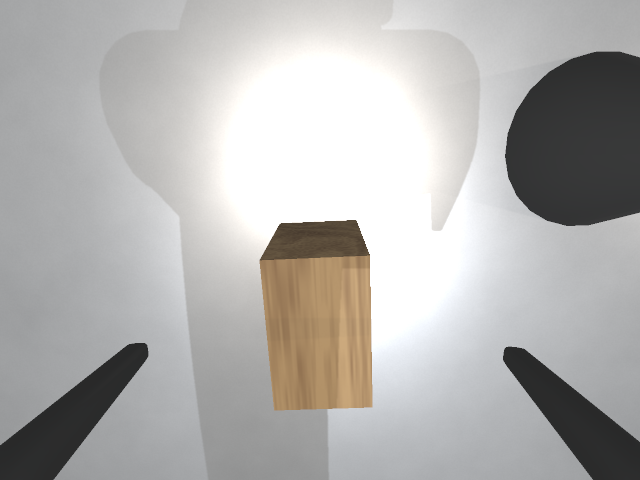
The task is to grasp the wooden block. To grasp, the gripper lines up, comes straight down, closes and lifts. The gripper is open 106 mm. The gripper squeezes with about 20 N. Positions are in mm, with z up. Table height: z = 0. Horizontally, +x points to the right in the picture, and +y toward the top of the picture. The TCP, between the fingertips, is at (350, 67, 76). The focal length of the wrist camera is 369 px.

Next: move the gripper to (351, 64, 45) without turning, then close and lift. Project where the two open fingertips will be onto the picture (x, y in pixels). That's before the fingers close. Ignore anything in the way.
(188, 313) and (466, 316)

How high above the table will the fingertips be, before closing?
45 mm

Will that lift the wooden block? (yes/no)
yes

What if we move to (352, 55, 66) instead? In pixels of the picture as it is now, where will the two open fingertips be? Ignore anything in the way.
(171, 365) and (489, 369)

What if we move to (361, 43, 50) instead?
(215, 366) and (491, 369)

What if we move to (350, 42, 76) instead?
(157, 419) and (493, 424)

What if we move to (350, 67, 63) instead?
(166, 328) and (485, 332)

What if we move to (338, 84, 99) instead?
(40, 337) and (506, 342)
